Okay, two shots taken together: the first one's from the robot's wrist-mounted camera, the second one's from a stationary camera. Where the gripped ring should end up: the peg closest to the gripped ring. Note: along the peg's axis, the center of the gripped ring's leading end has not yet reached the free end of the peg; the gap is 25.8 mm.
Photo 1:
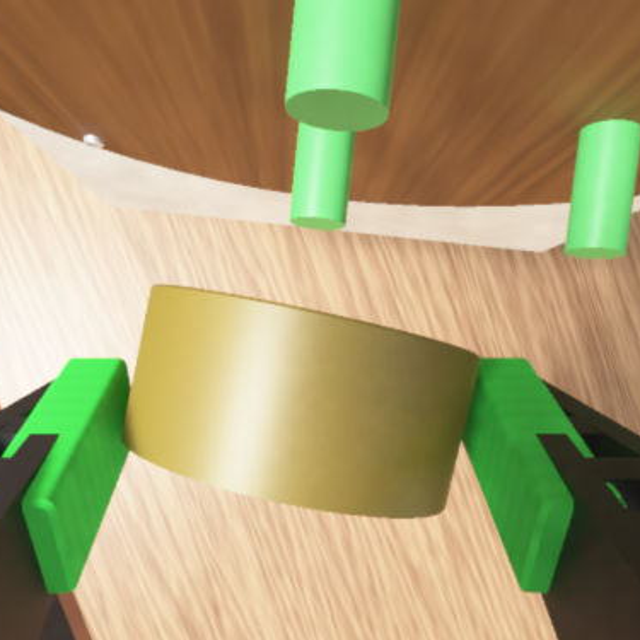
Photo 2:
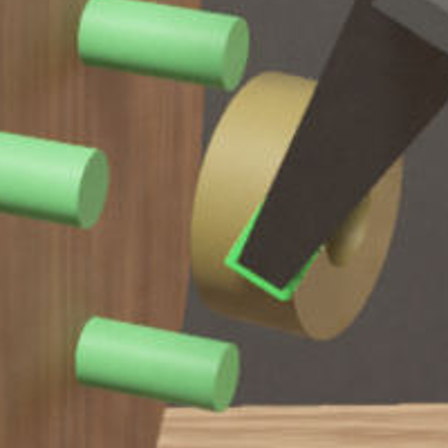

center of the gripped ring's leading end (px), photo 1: (315, 323)
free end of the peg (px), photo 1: (336, 111)
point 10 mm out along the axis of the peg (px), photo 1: (327, 195)
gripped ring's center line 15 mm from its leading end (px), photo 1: (288, 447)
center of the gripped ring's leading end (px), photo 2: (247, 193)
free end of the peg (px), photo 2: (92, 189)
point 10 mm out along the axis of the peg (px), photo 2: (152, 200)
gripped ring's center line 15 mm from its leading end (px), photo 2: (335, 214)
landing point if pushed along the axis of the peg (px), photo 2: (93, 165)
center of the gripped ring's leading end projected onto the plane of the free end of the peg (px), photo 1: (339, 97)
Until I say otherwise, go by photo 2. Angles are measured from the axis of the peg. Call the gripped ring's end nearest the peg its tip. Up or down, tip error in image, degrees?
Up 3°
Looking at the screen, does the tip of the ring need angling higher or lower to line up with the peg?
Lower
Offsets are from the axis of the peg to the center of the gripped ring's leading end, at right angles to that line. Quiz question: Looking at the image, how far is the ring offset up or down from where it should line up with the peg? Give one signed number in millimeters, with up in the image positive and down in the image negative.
+4 mm
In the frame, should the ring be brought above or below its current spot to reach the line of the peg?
Below
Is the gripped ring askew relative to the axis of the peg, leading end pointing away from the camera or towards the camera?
away
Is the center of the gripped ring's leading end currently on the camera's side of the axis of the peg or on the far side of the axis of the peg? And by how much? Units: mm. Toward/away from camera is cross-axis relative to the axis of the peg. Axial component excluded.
camera's side, 2 mm
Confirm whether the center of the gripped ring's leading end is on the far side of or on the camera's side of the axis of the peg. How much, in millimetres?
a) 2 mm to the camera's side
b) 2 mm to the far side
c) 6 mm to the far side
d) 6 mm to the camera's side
a
